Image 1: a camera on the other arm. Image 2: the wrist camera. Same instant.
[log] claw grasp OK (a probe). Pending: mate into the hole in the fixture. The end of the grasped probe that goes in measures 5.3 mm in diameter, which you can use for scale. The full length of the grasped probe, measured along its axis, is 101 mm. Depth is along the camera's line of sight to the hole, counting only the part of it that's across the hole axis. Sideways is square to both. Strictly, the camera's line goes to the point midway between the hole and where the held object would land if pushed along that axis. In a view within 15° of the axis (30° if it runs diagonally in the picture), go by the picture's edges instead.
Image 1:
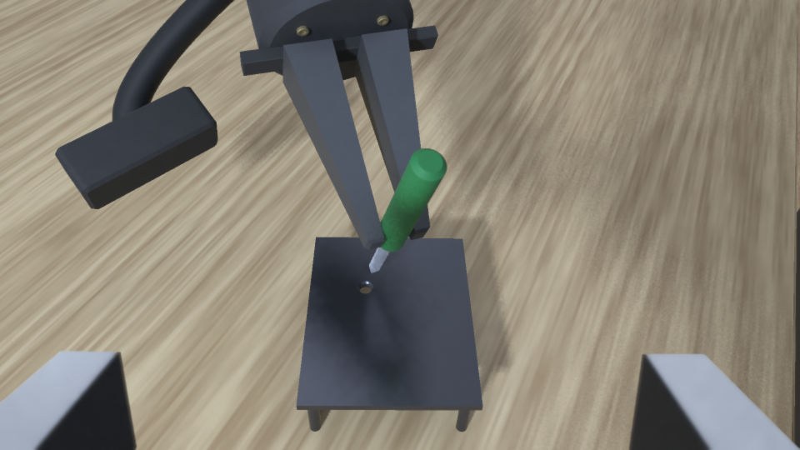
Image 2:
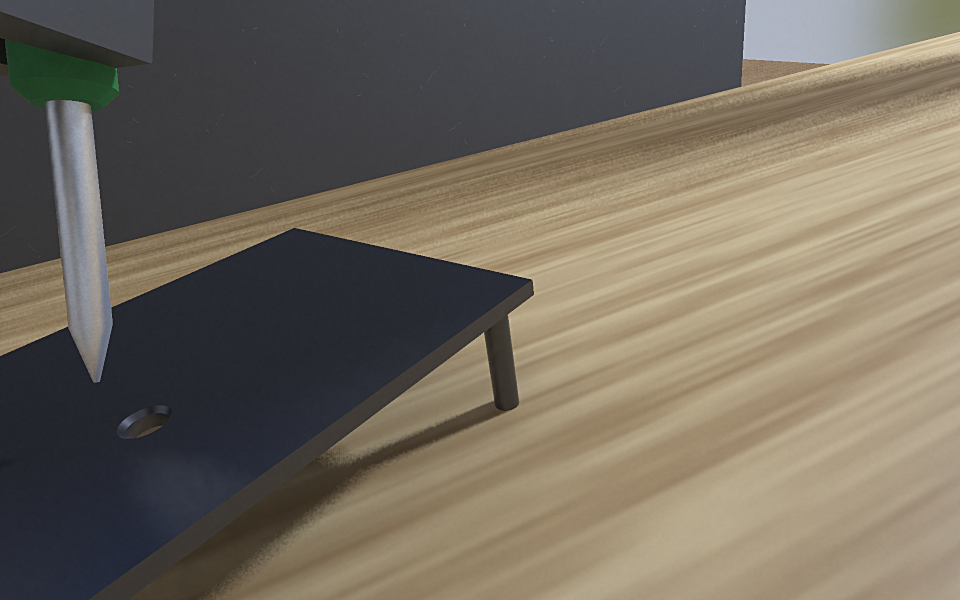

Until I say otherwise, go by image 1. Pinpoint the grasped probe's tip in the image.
[371, 272]

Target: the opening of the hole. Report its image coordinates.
[365, 287]

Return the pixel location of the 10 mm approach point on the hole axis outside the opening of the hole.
[365, 273]

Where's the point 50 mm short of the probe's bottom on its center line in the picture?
[395, 227]

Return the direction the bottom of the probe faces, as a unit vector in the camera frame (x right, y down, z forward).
[-0.23, 0.42, 0.88]

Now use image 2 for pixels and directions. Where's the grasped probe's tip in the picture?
[96, 381]

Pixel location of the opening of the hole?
[144, 421]

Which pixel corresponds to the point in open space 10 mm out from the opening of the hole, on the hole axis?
[117, 363]

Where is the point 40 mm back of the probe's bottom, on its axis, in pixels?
[66, 88]

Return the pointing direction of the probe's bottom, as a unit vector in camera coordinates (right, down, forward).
[0.06, 1.00, 0.07]

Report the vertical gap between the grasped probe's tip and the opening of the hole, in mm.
7.7 mm

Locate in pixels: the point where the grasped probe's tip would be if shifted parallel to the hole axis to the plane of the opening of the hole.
[118, 425]

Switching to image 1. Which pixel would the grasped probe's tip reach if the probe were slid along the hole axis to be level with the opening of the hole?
[371, 283]

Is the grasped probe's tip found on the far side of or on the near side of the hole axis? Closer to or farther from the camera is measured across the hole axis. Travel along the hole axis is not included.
far side

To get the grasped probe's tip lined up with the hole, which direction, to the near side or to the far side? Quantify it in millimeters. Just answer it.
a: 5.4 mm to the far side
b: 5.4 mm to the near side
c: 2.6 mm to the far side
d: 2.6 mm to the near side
d

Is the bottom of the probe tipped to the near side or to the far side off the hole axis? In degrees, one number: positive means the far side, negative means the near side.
21

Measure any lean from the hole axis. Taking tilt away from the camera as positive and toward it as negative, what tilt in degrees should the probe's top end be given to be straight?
+21°

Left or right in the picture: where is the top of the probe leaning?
Right

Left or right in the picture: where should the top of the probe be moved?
Left
